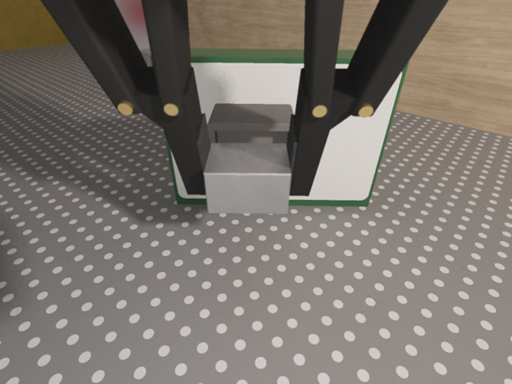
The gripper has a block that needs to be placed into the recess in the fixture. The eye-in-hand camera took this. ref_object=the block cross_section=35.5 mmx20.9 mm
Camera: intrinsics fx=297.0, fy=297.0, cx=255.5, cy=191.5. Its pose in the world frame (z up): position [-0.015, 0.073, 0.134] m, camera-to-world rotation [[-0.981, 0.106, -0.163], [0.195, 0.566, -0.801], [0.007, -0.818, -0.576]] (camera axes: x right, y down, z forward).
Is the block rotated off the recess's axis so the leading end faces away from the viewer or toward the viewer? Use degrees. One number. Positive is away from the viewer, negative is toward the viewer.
0
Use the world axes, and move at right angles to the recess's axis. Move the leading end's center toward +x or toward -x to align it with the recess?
-x
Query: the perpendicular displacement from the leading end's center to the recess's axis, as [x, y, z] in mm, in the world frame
[-1.2, 0.2, -0.1]
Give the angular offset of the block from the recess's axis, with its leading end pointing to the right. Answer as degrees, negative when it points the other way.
0
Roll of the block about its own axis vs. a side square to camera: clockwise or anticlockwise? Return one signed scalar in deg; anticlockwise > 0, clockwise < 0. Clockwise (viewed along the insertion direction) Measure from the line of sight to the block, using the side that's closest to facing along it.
3
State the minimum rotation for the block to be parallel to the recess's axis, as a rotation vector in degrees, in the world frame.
[0, 0, 0]
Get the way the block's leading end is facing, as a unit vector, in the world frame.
[-0.20, -0.98, 0.00]
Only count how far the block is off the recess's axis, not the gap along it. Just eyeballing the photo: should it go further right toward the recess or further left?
It should go further right.
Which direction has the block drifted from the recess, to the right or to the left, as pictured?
It has drifted to the left.
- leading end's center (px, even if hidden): [249, 161]
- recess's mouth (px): [251, 151]
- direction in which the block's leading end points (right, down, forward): [0.00, -0.58, 0.82]
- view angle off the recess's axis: 27 deg
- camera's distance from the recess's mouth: 15.9 cm
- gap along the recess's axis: 11.1 mm
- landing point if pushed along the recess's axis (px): [249, 151]
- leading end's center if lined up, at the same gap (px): [251, 161]
